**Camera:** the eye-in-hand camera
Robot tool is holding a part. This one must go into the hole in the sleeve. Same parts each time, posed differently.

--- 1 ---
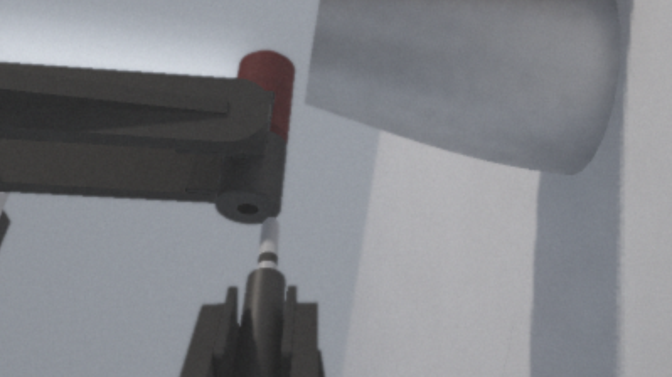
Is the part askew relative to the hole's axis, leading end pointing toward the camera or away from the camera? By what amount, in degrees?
13.2 deg away

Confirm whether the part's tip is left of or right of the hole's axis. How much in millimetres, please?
4.7 mm right

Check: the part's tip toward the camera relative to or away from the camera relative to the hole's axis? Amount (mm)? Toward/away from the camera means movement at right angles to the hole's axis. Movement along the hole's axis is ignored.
0.4 mm away

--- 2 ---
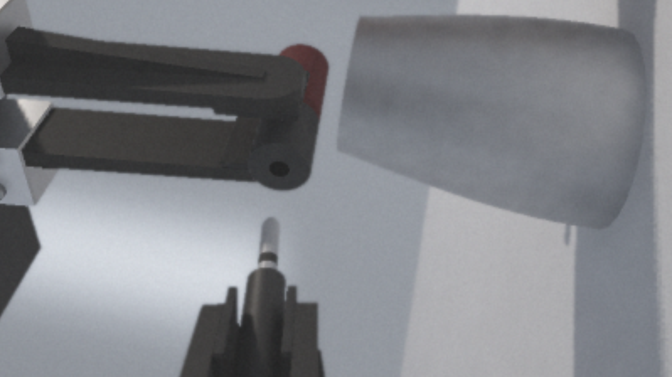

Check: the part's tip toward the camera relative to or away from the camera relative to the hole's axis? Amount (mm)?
4.9 mm away

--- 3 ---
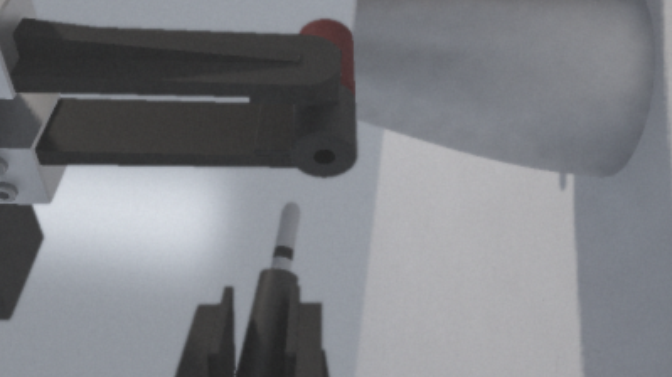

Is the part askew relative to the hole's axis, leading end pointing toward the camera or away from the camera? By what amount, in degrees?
12.8 deg toward

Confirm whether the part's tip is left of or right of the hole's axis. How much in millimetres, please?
5.5 mm left

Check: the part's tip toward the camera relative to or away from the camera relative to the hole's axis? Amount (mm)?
5.1 mm away

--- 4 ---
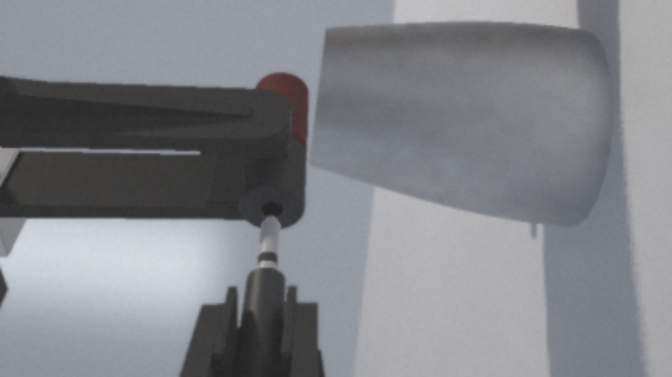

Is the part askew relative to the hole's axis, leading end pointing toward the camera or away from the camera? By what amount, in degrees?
0.0 deg

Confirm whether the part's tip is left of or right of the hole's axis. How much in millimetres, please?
0.0 mm

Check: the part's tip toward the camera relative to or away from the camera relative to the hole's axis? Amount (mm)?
0.2 mm away

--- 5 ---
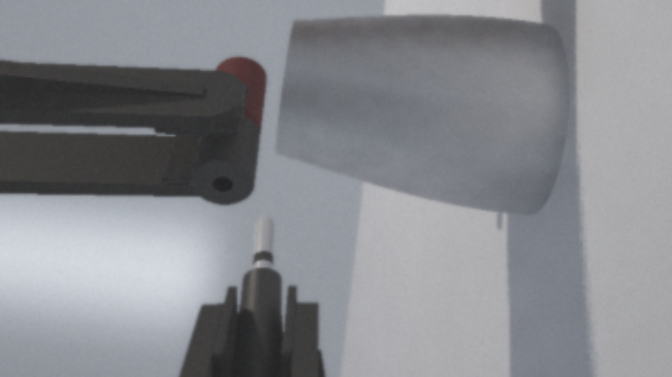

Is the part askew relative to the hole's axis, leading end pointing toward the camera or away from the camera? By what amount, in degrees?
1.0 deg toward

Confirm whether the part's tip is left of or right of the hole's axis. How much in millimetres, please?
8.9 mm right

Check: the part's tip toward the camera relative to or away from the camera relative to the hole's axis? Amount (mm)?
1.7 mm toward

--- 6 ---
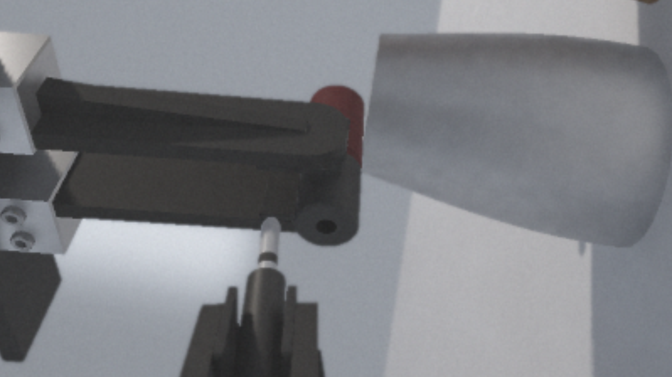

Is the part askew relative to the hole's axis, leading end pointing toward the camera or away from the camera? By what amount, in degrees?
2.2 deg away

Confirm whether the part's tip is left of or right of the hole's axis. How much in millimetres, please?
10.3 mm left

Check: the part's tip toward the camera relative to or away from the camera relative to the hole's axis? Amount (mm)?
0.7 mm toward

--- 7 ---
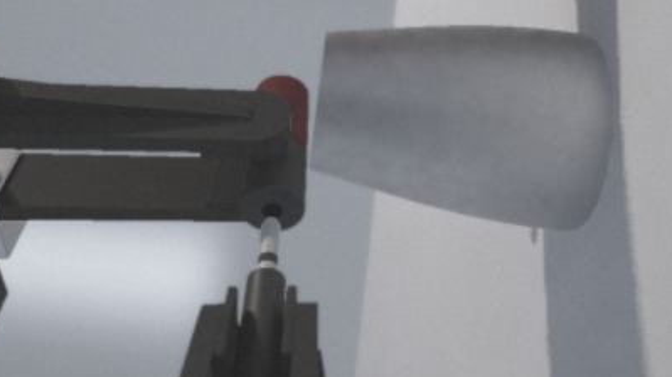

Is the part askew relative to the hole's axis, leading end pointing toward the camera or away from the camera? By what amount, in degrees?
0.0 deg

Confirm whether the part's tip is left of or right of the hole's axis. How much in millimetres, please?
0.0 mm

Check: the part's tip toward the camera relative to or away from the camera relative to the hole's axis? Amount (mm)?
0.0 mm

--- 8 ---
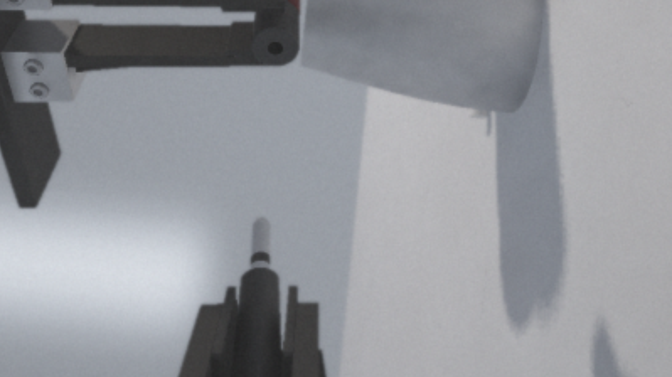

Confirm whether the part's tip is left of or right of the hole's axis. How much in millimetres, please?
0.4 mm left

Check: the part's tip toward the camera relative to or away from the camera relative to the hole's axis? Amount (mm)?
2.9 mm toward
